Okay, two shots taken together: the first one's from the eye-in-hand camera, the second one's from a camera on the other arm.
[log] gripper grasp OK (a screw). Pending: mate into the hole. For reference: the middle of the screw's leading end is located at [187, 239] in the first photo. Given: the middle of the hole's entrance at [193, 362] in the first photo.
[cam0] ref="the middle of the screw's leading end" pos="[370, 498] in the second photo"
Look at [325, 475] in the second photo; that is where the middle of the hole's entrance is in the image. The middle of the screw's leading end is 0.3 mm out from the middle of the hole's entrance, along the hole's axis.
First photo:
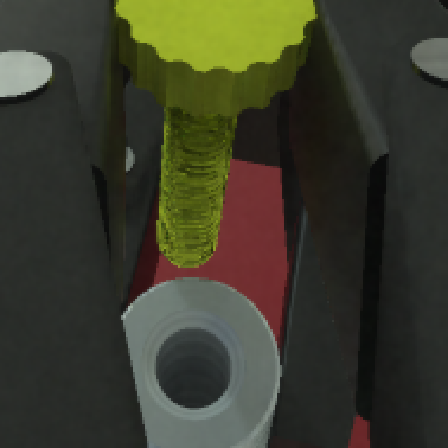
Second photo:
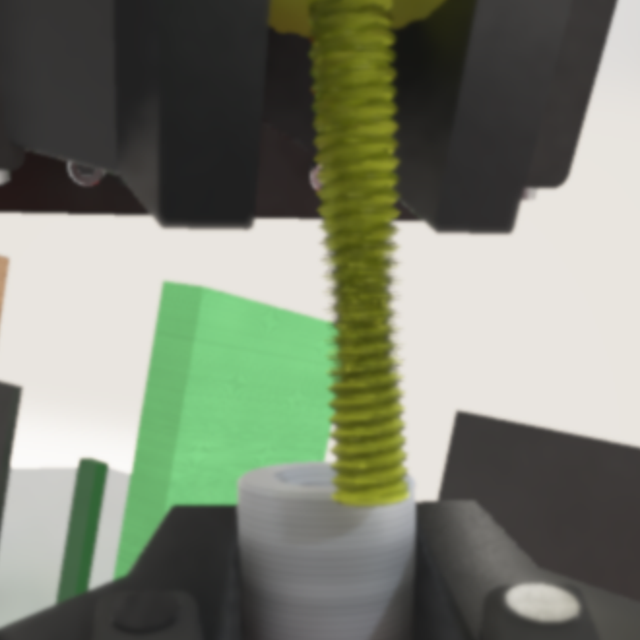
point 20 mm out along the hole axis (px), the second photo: [324, 246]

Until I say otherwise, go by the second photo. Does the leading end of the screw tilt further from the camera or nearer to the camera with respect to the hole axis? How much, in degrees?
further, 1°
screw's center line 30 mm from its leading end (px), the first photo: [205, 70]
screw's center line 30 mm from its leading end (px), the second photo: [353, 79]

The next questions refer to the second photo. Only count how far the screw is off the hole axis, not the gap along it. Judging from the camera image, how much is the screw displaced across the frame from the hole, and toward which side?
3.7 mm toward the right

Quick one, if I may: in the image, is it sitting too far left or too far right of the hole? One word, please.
right
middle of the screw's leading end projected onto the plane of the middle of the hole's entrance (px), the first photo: [187, 241]

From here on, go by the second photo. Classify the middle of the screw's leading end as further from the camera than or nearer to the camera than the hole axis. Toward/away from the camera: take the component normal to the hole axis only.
nearer

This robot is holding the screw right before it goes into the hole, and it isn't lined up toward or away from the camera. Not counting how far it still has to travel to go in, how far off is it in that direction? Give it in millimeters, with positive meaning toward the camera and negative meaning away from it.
+10.7 mm

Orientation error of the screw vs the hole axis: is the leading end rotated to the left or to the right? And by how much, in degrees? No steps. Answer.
right, 2°
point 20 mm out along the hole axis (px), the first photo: [195, 272]
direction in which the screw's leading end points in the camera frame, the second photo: [0.06, 0.99, 0.16]
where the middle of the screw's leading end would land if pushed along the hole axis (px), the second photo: [370, 502]
